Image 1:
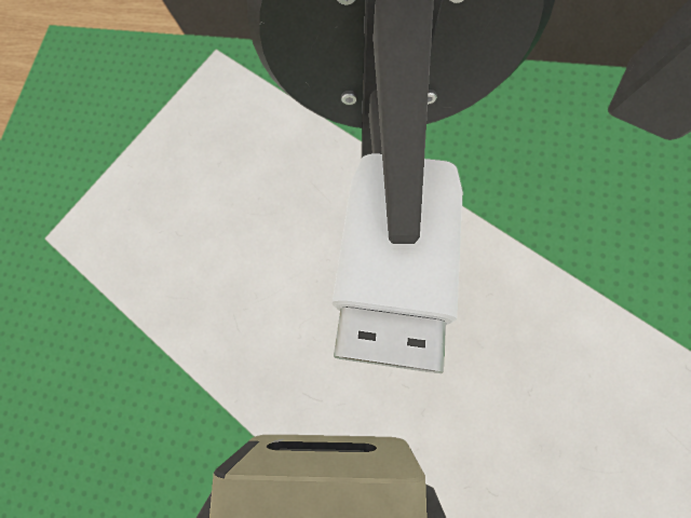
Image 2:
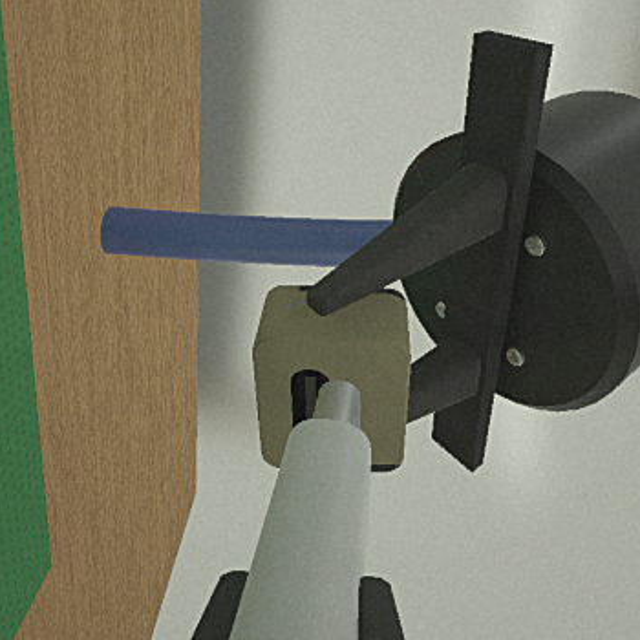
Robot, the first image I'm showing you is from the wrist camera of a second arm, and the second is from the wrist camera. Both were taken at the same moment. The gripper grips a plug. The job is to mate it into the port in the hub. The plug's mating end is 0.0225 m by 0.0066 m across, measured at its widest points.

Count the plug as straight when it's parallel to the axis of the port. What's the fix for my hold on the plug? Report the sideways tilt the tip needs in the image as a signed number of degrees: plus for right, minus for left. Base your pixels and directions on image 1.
7°
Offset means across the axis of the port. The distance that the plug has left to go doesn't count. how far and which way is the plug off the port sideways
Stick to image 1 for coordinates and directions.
14 mm right
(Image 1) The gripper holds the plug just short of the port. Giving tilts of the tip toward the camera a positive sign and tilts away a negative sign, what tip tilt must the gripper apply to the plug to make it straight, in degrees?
-5°
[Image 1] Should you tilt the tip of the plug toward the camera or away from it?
away
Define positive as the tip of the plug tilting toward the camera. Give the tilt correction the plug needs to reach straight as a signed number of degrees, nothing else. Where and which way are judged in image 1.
-5
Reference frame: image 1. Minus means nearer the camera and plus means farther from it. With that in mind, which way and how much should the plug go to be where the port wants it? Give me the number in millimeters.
+7 mm
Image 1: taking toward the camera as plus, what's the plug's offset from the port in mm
+7 mm
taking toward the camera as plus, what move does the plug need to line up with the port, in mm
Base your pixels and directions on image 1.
-7 mm
